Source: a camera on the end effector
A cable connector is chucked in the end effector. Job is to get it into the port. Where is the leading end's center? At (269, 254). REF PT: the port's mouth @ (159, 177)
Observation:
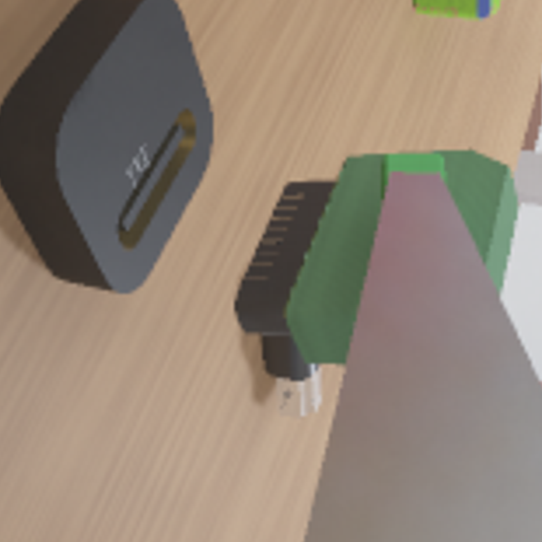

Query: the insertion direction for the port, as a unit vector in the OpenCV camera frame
[-0.93, -0.15, 0.32]
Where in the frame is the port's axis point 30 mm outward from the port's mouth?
(327, 203)
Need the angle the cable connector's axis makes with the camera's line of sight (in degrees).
63.2°
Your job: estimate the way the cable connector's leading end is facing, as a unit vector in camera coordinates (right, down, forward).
[-0.92, 0.02, 0.40]
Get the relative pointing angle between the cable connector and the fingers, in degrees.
75.2°
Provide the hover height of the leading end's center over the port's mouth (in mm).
24.6 mm
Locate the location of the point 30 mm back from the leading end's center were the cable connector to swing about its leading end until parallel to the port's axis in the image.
(463, 288)
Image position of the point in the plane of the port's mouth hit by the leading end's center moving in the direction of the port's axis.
(130, 229)
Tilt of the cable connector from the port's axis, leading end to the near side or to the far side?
Far side
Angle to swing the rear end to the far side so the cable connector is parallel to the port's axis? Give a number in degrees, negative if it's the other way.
+5.0
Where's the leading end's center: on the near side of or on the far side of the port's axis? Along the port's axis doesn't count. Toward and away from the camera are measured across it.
Near side
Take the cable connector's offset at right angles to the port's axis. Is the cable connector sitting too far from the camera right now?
No
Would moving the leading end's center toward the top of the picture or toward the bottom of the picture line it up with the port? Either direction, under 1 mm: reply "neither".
Up
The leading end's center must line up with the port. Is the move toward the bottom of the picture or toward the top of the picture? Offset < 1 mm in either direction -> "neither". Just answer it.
Up
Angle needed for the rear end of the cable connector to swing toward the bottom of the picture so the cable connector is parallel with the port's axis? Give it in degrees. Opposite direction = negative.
+9.7
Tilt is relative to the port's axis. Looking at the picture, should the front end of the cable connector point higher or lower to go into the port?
higher
